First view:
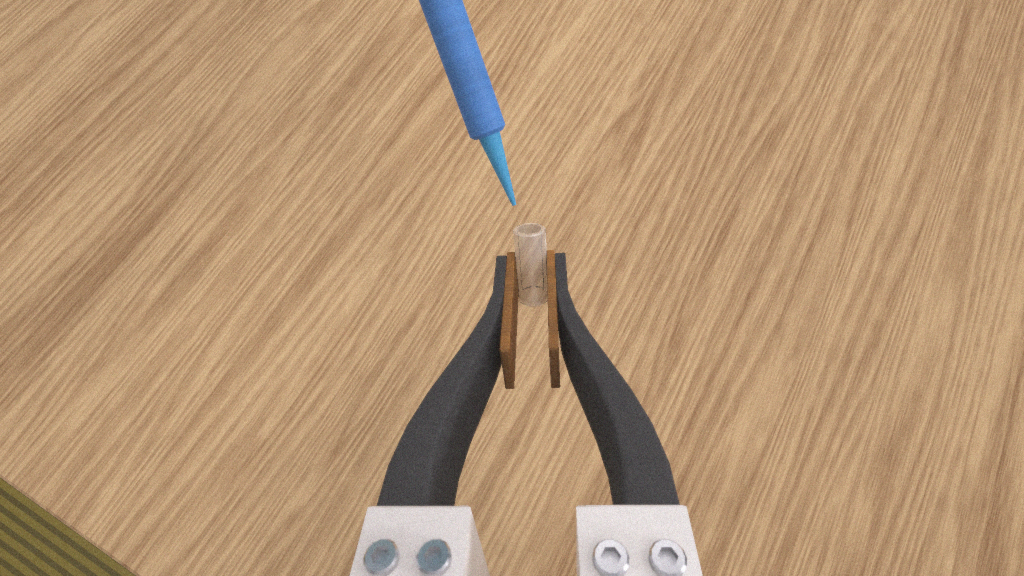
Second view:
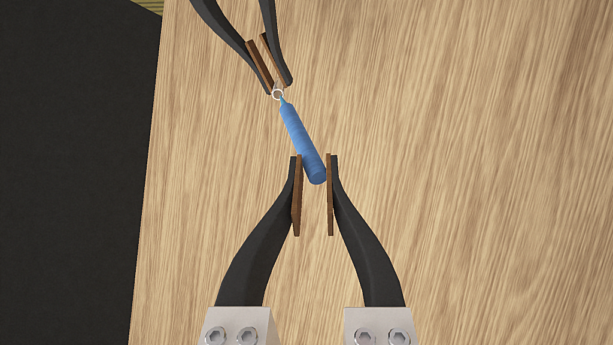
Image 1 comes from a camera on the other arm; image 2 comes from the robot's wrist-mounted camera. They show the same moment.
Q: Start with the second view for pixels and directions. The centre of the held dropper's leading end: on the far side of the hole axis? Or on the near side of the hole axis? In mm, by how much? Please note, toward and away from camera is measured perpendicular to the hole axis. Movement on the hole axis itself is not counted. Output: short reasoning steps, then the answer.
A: The second view: leading end at (280, 96), hole at (277, 94)
The first view: leading end at (514, 205), hole at (529, 228)
Let g be the gap along the axis, d the offset away from the second view's camera, and s the offset to the right in the second view
s ≈ 2.0 mm
In the second view it looks 0.5 mm out along the axis: 0.44 g + 0.9 d - 0.01 s = 0.5
In the first view it looks 6.7 mm out along the axis: 0.92 g + 0.28 d + 0.28 s = 6.7
Solving: g = 7.6 mm, d = -3.2 mm
Final answer: 3.2 mm to the near side

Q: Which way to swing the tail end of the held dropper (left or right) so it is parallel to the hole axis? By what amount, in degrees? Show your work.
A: Leading end at (280, 96)
50 mm back along its center line: (298, 133)
If it were straight, that would be at (271, 135)
The difference has a component of 25.9 px right
At about 1.79 px/mm, that's 25.9 / 1.79 = 14.5 mm
Its tail end leans asin(14.5 / 50) = 17° that way, so its leading end points left
Final answer: 17° left

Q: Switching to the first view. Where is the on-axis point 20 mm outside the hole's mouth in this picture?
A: (524, 158)

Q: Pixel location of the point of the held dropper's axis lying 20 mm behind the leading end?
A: (488, 132)

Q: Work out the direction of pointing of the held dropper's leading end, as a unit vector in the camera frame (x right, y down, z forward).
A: [0.34, 0.88, 0.34]

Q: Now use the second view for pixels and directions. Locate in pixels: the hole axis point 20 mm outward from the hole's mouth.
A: (274, 107)

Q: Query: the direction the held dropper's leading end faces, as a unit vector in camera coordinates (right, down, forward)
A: [-0.27, -0.61, 0.75]

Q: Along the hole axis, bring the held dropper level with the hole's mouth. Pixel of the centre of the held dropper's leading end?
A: (281, 91)

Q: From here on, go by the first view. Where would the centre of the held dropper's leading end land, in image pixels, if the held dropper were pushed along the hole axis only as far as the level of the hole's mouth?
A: (516, 230)
